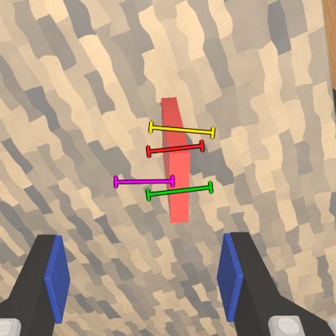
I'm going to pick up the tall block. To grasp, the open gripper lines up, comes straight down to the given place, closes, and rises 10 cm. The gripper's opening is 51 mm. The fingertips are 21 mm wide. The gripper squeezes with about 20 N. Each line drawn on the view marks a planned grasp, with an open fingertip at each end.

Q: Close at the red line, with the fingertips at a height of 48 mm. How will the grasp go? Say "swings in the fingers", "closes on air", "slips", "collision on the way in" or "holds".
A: holds
